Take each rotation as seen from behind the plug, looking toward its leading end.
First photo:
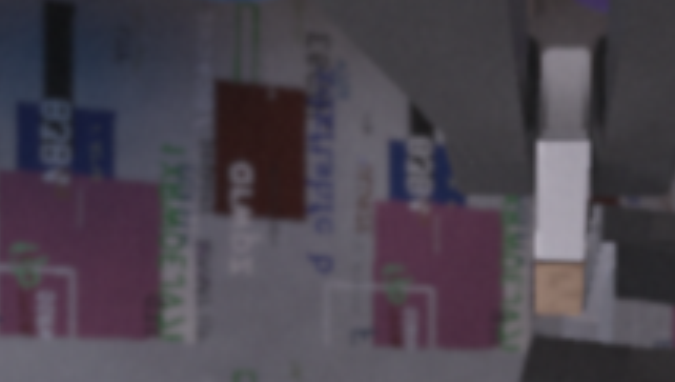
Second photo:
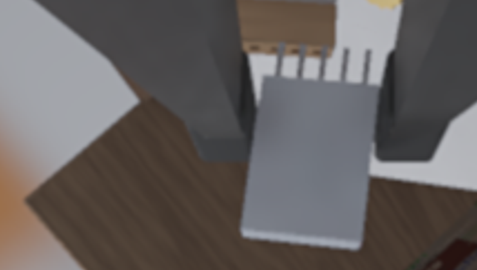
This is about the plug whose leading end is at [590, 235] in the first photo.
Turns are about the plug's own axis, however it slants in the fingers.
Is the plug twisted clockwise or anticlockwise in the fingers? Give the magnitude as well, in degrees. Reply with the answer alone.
0 degrees

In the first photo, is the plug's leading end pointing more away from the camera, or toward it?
Toward

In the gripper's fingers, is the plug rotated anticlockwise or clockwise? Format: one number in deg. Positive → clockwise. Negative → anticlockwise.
0
